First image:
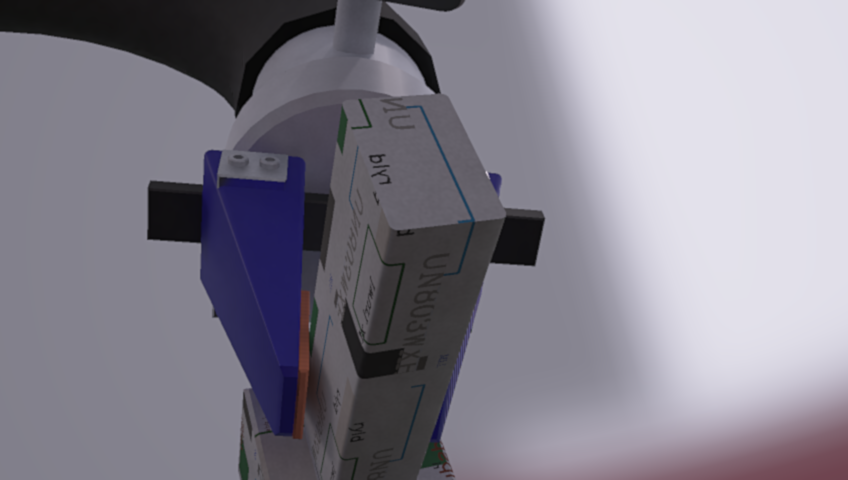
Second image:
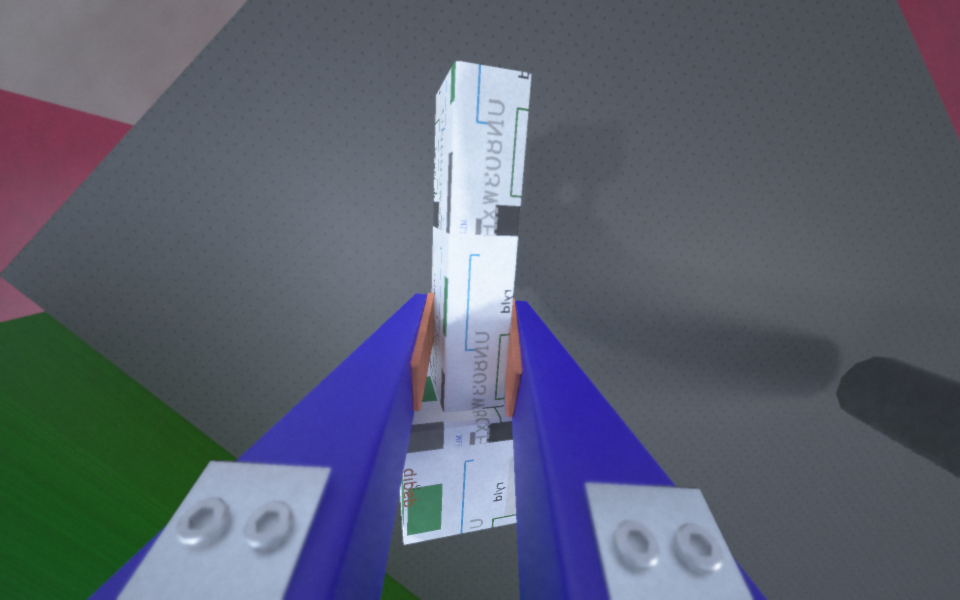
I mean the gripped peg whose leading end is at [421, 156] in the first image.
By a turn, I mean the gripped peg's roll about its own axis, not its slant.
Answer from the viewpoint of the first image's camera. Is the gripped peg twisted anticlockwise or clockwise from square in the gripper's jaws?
Anticlockwise
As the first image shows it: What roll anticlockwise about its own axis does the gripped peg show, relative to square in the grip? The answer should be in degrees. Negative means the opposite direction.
15
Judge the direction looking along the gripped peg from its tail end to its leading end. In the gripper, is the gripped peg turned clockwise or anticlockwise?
Clockwise
